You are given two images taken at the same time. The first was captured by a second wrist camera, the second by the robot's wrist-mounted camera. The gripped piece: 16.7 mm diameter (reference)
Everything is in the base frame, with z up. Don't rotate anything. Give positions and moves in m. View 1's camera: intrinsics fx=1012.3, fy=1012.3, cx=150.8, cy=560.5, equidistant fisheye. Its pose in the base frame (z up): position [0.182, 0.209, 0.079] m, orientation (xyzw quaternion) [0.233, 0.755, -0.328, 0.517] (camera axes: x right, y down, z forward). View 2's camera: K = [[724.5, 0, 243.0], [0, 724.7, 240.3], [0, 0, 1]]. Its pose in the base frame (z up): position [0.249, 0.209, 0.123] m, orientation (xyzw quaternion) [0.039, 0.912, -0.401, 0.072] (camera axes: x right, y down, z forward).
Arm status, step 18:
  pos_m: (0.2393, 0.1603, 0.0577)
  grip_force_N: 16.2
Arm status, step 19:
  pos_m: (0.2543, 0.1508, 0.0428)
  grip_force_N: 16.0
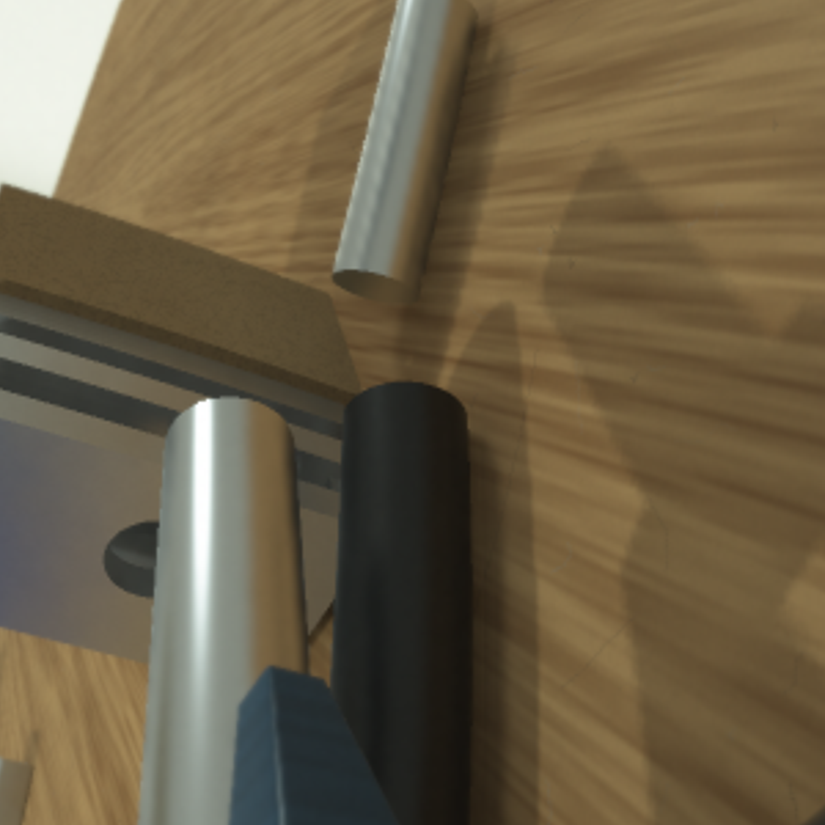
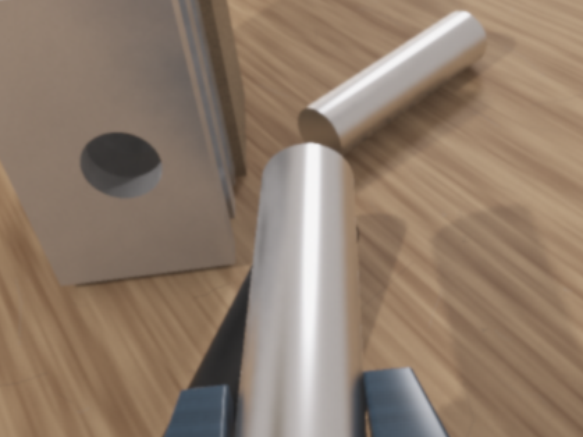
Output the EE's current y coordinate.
0.1508
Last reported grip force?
16.0 N
